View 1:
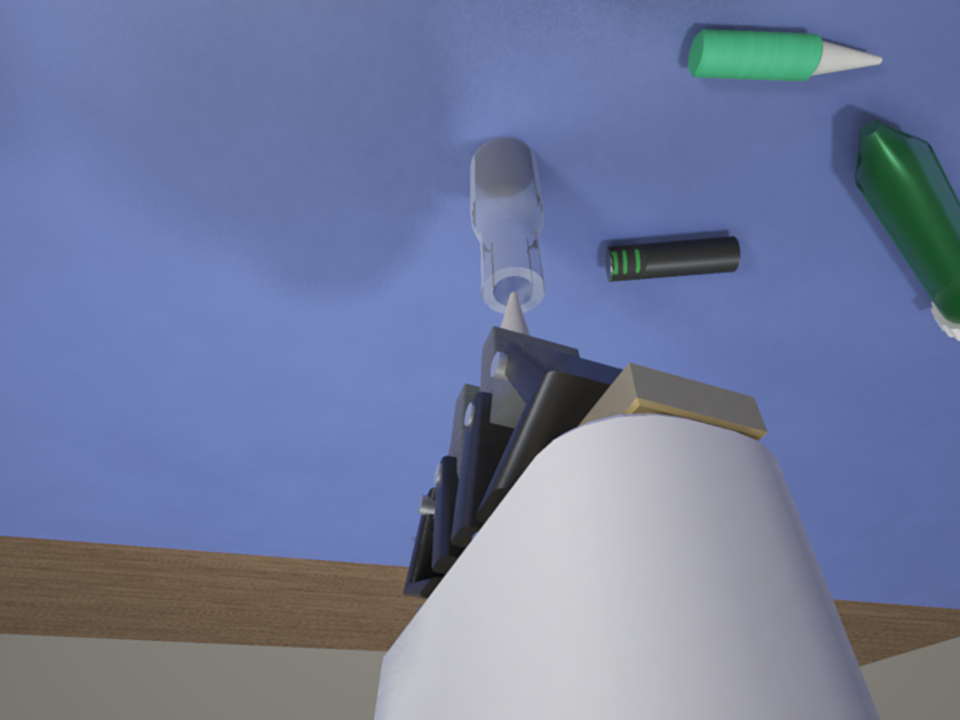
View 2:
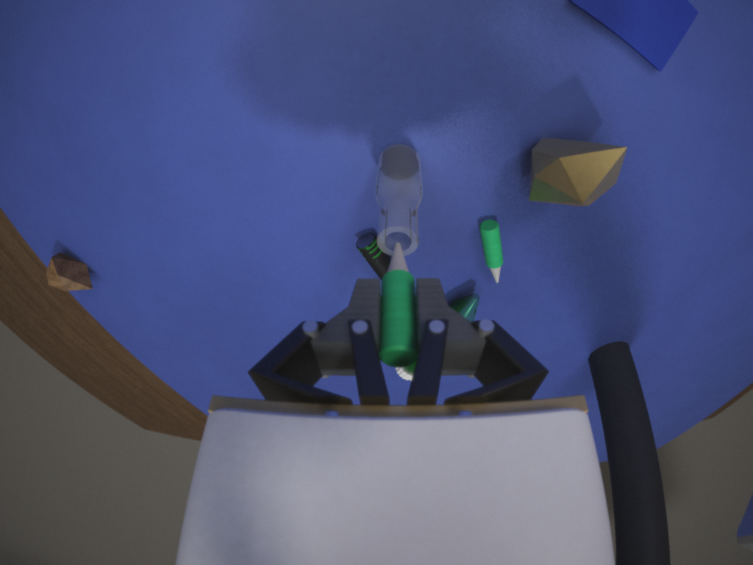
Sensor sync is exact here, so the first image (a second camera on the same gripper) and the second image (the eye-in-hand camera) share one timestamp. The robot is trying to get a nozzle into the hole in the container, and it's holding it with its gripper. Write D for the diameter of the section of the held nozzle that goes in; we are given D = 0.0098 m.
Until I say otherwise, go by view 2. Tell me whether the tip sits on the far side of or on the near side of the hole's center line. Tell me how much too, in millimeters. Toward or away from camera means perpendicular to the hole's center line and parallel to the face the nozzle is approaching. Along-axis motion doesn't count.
0 mm

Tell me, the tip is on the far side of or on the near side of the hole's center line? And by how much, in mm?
0 mm

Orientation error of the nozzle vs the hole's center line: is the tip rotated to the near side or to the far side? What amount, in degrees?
far side, 4 deg

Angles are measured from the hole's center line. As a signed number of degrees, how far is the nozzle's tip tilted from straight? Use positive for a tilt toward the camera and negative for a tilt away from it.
-4°

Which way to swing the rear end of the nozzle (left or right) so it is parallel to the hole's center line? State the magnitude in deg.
left, 1 deg
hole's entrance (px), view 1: (513, 291)
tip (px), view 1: (513, 294)
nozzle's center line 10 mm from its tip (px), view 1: (513, 318)
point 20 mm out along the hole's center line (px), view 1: (517, 343)
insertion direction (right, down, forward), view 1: [-0.01, -0.76, 0.66]
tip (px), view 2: (397, 244)
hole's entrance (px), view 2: (397, 242)
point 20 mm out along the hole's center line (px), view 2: (396, 277)
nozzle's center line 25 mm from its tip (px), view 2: (398, 286)
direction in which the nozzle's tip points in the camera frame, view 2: [0.04, -0.73, 0.69]
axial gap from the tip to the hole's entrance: 1 mm
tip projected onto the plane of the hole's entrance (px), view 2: (397, 242)
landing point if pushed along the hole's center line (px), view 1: (513, 291)

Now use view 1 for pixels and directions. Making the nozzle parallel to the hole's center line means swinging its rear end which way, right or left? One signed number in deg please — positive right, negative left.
3

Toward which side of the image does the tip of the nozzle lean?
Right
